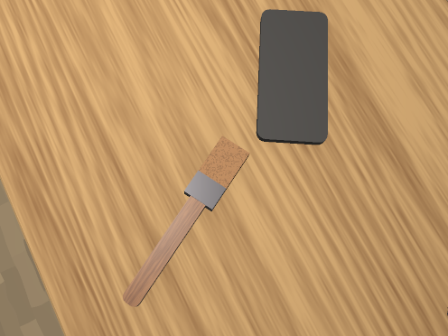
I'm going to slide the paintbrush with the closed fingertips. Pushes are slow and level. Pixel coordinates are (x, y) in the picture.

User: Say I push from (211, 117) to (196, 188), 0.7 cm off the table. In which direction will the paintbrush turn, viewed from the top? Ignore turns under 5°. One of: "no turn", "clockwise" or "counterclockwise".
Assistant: clockwise
